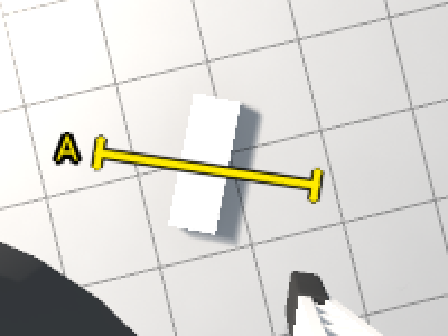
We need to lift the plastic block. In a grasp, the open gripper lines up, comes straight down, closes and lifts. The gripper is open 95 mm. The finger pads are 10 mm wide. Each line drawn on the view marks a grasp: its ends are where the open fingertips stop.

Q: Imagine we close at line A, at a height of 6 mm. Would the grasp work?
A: Yes.
